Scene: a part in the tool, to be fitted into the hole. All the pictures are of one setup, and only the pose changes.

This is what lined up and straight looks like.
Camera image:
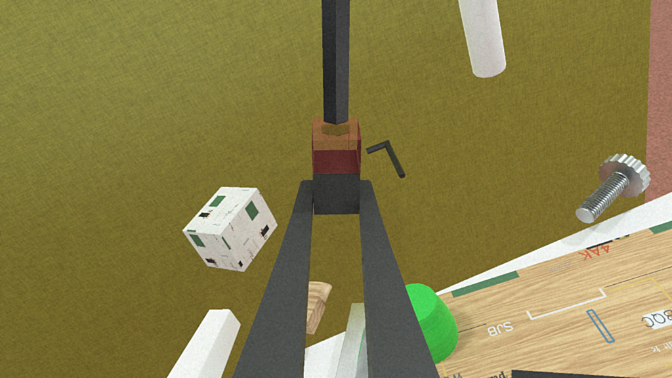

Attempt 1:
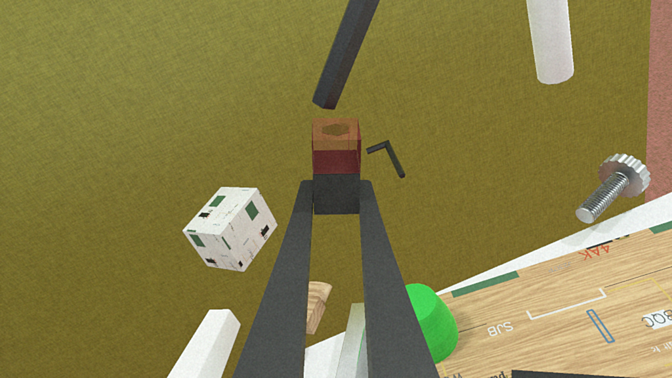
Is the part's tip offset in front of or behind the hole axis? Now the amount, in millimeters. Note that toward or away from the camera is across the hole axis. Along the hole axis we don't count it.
behind, 4.6 mm

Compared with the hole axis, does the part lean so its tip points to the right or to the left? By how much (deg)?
left, 21 degrees

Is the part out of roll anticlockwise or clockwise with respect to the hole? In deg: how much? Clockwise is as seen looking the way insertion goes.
clockwise, 2 degrees

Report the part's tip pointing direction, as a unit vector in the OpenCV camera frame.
[-0.36, 0.78, 0.51]

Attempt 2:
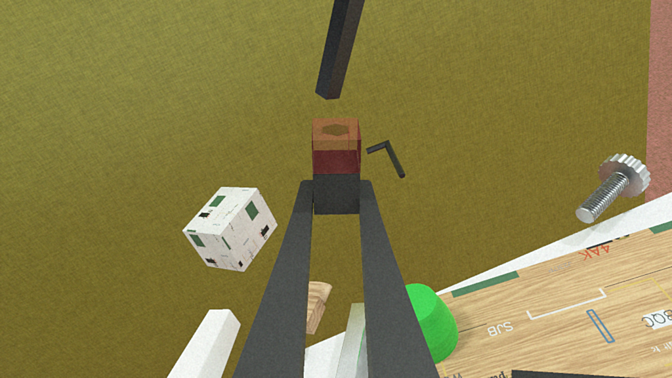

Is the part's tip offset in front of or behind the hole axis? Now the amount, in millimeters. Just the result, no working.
behind, 1.4 mm

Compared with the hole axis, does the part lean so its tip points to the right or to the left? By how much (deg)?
left, 12 degrees

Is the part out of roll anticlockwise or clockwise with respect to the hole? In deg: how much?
clockwise, 7 degrees

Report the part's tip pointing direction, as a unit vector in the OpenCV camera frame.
[-0.20, 0.66, 0.73]
